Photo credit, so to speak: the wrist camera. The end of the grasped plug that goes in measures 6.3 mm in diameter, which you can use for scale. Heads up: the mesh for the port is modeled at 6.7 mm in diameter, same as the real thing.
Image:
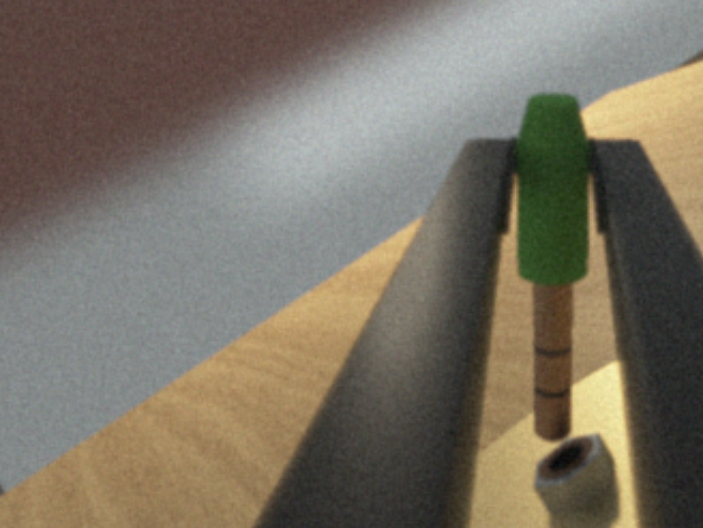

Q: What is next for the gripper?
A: Tilt the grasped plug's back end 26° left and 17° farther from the camera, pivoting on its tip. Shift the grasped plug 0.47 cm closer to the camera. Then slide it straight in.
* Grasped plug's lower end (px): (552, 434)
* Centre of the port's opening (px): (565, 457)
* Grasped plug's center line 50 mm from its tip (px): (552, 148)
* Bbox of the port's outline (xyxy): [548, 444, 583, 471]
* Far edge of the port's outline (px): (561, 450)
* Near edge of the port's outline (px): (570, 465)
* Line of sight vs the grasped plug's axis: 55°
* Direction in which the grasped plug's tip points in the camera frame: [0.00, 0.96, 0.29]
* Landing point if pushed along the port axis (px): (560, 447)
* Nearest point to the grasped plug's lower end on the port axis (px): (558, 445)
